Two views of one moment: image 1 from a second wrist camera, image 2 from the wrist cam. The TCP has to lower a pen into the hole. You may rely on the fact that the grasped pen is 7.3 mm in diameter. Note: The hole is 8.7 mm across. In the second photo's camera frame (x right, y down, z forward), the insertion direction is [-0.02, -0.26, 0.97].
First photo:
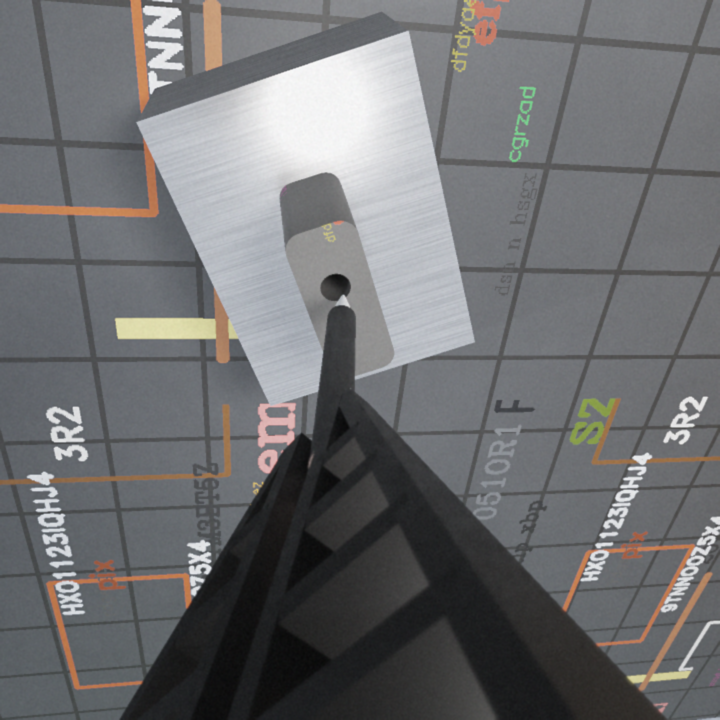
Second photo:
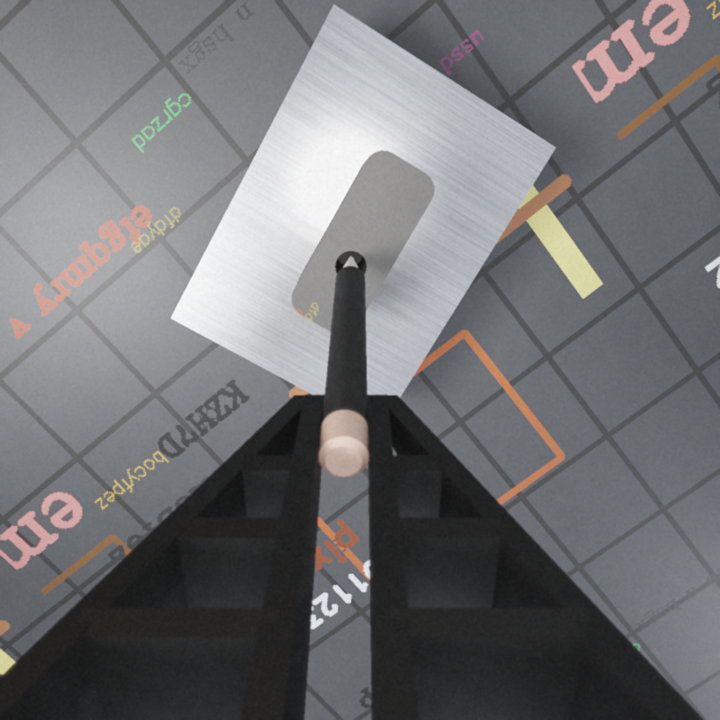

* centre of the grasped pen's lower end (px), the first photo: (343, 296)
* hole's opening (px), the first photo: (335, 287)
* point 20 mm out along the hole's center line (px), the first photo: (344, 324)
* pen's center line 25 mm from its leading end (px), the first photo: (340, 329)
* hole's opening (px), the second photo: (351, 266)
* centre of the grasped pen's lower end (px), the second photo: (351, 257)
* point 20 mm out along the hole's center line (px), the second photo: (351, 276)
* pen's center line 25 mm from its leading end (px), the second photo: (349, 291)
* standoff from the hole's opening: 1.7 mm
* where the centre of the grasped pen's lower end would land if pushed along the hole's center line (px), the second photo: (351, 256)
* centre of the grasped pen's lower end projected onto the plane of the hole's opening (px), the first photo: (342, 293)

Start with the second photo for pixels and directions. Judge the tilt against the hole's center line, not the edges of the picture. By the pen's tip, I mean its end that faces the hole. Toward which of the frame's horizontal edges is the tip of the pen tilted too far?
Toward the top edge

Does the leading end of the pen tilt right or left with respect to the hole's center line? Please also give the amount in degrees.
1 degree right

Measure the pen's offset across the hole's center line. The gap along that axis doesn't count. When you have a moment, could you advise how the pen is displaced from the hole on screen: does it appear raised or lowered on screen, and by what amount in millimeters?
Raised, 2.7 mm

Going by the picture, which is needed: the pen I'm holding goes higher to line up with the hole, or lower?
lower
